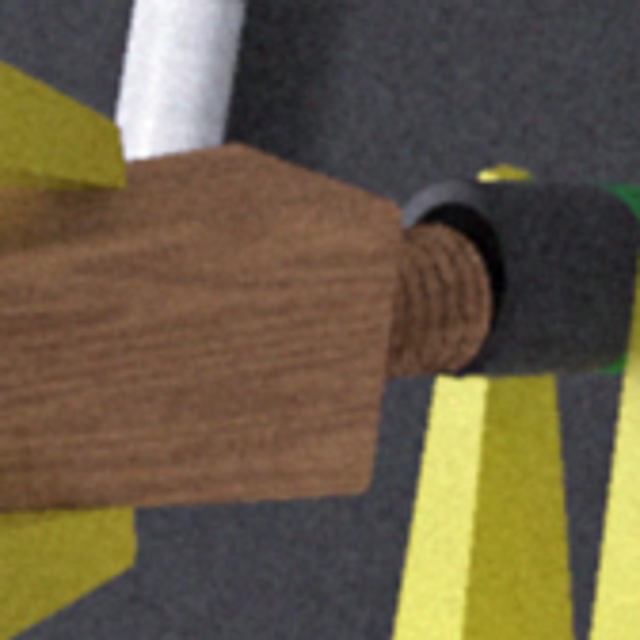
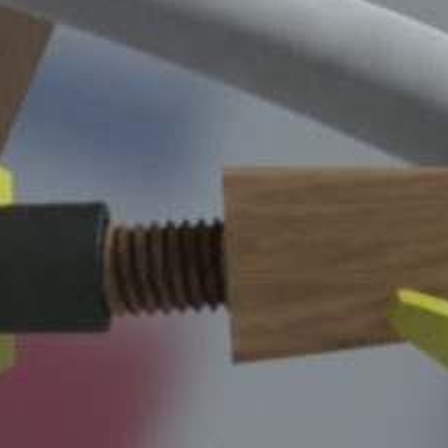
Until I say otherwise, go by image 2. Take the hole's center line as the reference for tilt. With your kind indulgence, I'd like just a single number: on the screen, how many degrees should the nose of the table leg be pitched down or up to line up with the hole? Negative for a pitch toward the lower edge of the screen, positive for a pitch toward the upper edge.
+2°
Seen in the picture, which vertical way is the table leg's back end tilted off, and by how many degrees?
Up, 2°
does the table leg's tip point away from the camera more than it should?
yes
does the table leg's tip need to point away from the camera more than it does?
no
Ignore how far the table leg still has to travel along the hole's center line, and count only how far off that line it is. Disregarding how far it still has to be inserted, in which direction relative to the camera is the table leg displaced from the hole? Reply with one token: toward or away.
toward
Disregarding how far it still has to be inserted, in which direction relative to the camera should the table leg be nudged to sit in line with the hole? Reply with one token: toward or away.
away
